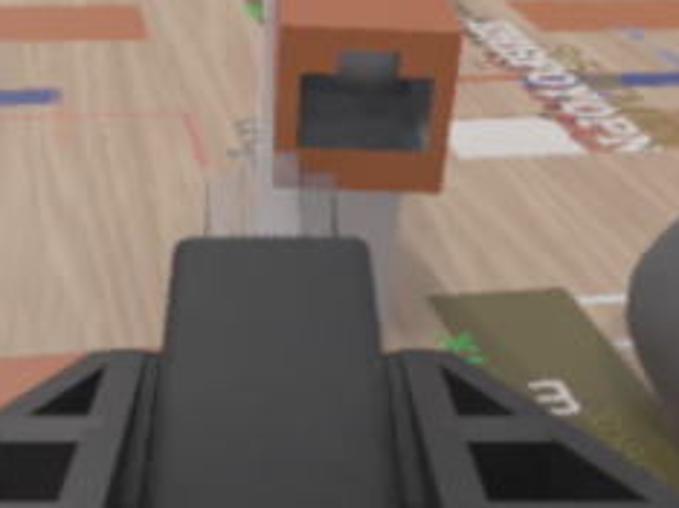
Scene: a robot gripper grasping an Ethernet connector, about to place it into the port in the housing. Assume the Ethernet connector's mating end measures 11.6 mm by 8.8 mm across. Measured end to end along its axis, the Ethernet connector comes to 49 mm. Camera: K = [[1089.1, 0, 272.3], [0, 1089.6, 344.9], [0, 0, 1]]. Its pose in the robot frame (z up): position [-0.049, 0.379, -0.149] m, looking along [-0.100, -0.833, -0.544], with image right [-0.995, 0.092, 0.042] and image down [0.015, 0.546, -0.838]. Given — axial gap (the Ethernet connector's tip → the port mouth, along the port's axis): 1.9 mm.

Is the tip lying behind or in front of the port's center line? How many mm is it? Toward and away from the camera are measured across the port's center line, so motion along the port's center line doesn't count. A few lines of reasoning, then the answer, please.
Tip at (270, 202), port at (364, 113)
Gap along the axis ≈ 1.9 mm
Pushed straight in, it lands at (270, 193)
Its miss has a component of 71.0 px away from the viewer
Scale that way ≈ 9.93 px/mm
Offset = 71.0 / 9.93 = 7.2 mm
So: 7.2 mm behind
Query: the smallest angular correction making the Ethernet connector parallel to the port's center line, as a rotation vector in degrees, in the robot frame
[7, -1, -1]
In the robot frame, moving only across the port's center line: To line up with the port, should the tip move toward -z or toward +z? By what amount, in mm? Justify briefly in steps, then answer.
Move to the right ≈ 9.4 mm, along [-0.99, 0.09, 0.14]
Move away from the viewer ≈ -7.1 mm, along [-0.14, 0.01, -0.99]
z: 9.4 × 0.14 + -7.1 × -0.99 = 8.3 mm
So: 8.3 mm +z
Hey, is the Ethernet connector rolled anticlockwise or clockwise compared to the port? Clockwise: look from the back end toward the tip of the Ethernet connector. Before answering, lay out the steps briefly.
Across its tip, its midline runs from (209, 202) to (332, 202)
Matched to the port, that would run from (209, 200) to (331, 204)
So it's rolled about 2° anticlockwise
So: Anticlockwise
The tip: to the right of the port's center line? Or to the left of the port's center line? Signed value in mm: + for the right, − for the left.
-9.4
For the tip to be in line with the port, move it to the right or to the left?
Right
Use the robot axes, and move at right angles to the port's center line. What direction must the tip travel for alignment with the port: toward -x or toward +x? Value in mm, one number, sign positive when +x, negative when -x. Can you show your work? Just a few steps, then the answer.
Move to the right ≈ 9.4 mm, along [-0.99, 0.09, 0.14]
Move away from the viewer ≈ -7.1 mm, along [-0.14, 0.01, -0.99]
x: 9.4 × -0.99 + -7.1 × -0.14 = -8.3 mm
So: -8.3
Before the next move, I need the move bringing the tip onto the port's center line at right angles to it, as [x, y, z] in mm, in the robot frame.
[-8.2, 0.8, 8.4]
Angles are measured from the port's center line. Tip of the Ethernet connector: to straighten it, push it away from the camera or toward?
Away
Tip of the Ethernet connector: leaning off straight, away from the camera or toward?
Toward
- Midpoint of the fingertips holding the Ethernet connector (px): (272, 401)
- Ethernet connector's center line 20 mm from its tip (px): (271, 338)
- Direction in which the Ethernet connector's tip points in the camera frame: [-0.01, -0.65, 0.76]
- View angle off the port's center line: 21 deg
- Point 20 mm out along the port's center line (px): (382, 209)
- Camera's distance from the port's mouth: 10.3 cm
